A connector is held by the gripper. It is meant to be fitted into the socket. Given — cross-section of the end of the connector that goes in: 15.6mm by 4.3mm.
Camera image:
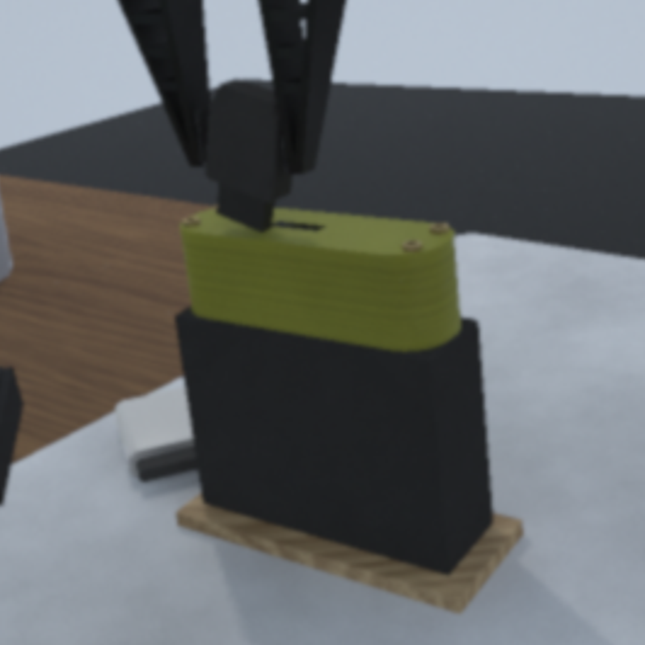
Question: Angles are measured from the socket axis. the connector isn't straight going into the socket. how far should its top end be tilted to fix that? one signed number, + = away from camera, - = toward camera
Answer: +9°
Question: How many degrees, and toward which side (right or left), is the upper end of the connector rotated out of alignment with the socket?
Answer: 12° to the right
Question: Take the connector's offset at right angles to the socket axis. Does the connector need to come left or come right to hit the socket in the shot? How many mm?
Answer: Right, 13.8 mm
